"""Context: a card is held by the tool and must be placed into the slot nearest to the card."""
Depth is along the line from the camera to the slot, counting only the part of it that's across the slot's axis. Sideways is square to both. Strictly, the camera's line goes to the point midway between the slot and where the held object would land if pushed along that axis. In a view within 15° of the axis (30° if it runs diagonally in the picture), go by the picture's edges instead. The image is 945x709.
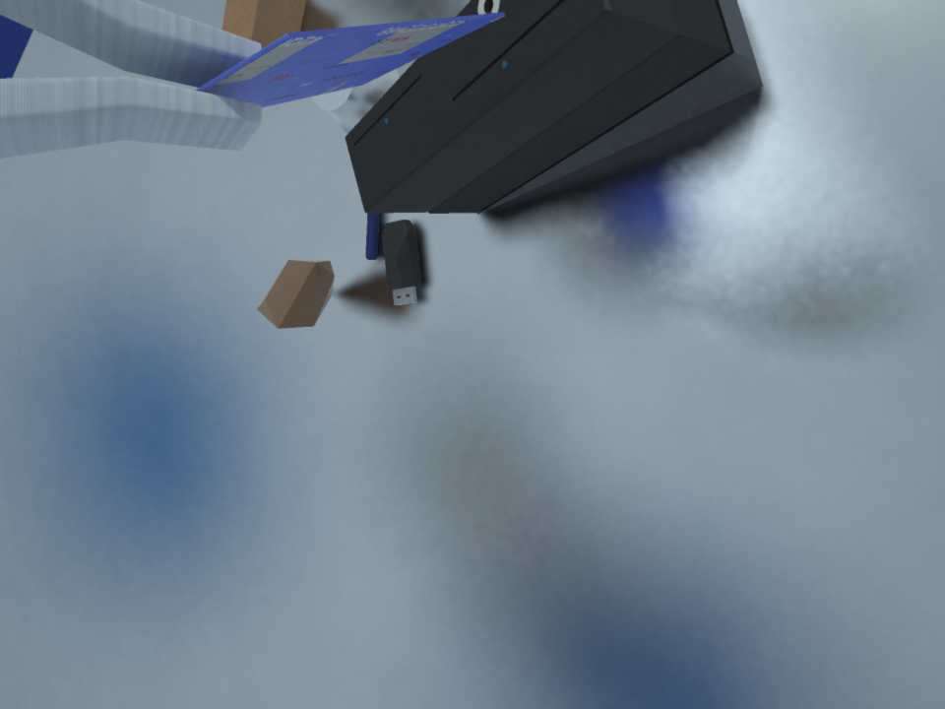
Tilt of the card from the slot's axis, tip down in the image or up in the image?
up
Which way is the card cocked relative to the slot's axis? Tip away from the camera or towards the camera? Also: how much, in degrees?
away, 24°
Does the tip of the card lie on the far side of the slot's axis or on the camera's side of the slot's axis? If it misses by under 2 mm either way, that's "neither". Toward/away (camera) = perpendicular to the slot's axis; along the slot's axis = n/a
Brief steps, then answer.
Tip at (427, 51), slot at (502, 54)
Gap along the axis ≈ 26.4 mm
Pushed straight in, it lands at (492, 64)
Its miss has a component of 8.3 px away from the camera
Scale that way ≈ 2.11 px/mm
Offset = 8.3 / 2.11 = 3.9 mm
Answer: far side
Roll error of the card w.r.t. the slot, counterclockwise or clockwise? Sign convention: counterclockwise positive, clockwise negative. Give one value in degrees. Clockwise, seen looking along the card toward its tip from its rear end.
-12
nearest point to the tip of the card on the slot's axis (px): (437, 40)
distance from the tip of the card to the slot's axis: 5.2 mm
